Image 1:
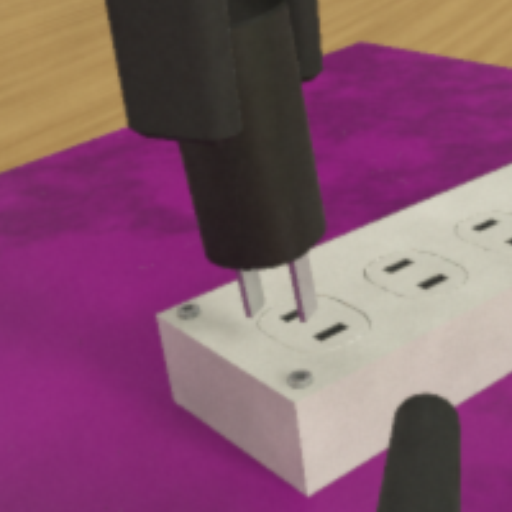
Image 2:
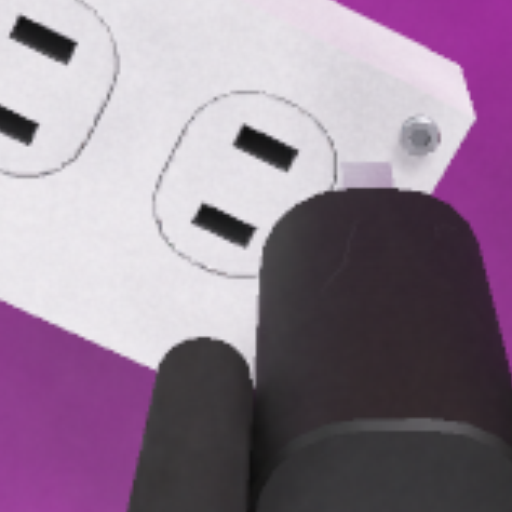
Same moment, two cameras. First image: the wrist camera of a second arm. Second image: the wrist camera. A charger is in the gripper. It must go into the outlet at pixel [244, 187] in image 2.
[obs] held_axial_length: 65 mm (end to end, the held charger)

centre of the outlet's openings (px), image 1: (313, 322)
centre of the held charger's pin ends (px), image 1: (282, 314)
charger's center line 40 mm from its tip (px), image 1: (245, 138)
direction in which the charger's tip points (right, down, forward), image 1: [0.08, 0.87, 0.48]
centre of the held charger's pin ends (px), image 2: (364, 210)
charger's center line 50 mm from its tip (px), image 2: (385, 434)
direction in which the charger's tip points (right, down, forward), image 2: [-0.01, -0.42, 0.91]
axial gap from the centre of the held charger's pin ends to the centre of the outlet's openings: 12 mm
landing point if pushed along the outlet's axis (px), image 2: (362, 179)
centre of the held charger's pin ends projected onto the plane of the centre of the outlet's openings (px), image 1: (288, 359)

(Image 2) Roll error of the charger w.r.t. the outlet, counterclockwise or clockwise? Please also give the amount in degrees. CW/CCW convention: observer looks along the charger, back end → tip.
counterclockwise, 27 deg

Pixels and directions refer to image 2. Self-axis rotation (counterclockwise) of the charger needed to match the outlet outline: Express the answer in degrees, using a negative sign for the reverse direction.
-27

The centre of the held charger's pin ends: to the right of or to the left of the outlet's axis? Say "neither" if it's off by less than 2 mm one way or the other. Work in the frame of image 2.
right

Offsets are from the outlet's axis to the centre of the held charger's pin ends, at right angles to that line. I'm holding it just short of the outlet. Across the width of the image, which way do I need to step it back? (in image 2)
To the left.

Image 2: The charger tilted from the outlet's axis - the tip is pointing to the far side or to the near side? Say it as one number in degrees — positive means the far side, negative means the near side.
-4

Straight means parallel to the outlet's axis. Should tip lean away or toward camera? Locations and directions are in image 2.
away

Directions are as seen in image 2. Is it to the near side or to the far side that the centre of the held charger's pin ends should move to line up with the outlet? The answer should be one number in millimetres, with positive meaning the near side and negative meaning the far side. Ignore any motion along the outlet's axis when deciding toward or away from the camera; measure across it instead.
-2

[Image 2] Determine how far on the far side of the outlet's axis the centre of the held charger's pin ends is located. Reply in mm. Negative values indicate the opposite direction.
-2

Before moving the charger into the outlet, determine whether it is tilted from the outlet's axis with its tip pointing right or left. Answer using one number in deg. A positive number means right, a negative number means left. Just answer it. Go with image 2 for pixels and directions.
-1
